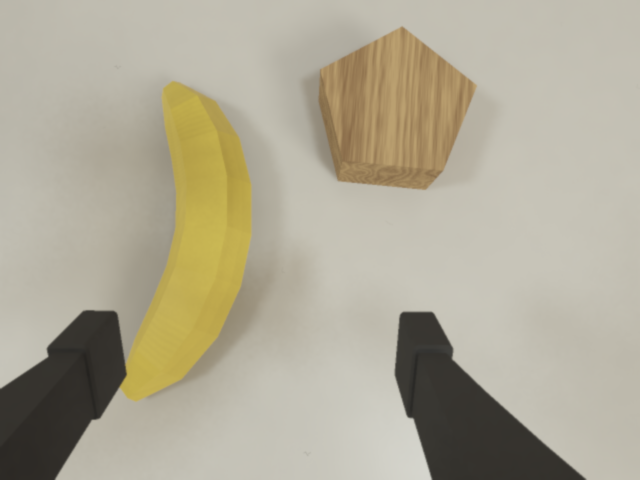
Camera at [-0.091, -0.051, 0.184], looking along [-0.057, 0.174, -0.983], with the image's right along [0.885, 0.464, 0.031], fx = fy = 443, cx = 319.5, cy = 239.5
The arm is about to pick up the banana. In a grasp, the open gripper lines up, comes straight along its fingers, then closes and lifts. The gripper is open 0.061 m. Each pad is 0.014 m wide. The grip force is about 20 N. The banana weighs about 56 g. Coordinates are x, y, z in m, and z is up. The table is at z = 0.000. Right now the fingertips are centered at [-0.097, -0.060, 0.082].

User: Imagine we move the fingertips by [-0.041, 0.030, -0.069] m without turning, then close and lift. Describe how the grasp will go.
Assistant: It's held firmly, and lifts cleanly.

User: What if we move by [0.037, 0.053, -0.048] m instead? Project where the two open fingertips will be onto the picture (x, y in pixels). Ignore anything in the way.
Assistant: [355, 249] and [530, 250]

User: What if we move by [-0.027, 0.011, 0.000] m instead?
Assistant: [50, 243] and [315, 246]
